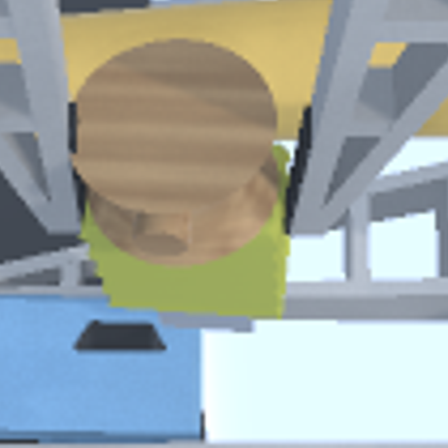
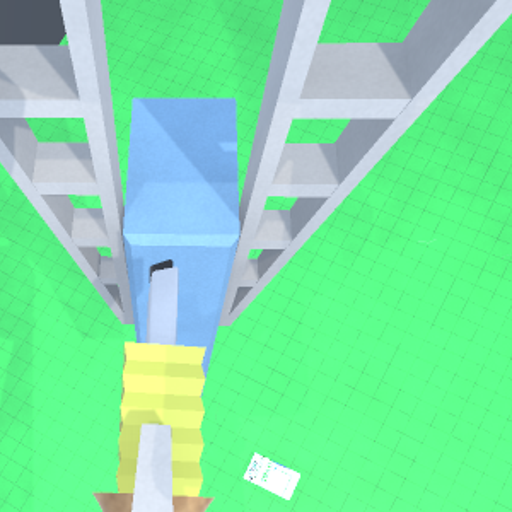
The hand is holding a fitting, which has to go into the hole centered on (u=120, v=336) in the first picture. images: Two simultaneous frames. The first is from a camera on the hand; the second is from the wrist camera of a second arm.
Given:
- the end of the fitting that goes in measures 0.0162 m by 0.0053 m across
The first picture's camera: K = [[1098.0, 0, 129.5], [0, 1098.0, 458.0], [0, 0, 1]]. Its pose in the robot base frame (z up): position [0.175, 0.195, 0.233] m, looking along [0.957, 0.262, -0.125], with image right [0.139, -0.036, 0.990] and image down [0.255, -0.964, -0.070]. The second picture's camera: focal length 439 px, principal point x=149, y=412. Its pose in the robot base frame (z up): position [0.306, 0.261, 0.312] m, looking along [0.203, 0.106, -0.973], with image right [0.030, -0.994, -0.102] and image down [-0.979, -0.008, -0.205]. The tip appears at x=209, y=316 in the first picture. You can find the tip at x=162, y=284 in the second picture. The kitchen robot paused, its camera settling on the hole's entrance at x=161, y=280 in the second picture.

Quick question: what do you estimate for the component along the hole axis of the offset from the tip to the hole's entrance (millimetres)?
12.1
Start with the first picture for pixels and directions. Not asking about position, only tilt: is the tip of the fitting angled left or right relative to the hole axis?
Right
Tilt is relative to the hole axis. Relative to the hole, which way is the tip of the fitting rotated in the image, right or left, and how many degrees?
Right, 7 degrees
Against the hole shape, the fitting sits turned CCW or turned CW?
CW
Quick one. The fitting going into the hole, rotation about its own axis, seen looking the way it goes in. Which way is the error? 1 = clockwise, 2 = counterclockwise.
1
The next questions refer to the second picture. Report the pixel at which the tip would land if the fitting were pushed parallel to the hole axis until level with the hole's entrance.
x=163, y=238
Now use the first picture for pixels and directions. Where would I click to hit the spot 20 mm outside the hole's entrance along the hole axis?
x=115, y=292
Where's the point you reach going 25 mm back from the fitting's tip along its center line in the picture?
x=195, y=251
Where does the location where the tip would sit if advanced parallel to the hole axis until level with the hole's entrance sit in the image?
x=206, y=341
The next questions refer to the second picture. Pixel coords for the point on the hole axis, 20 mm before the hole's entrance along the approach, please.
x=158, y=350
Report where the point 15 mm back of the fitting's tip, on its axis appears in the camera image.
x=159, y=350
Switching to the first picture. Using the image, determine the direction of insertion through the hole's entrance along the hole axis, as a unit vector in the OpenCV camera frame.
[0.03, 0.26, 0.96]
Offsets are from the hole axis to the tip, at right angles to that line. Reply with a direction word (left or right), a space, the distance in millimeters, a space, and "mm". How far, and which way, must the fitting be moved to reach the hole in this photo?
left 15.8 mm
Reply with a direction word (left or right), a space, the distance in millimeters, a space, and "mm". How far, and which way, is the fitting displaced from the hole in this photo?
right 15.8 mm
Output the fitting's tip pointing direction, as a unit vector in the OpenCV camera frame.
[0.15, 0.27, 0.95]
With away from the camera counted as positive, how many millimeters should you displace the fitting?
0.9 mm
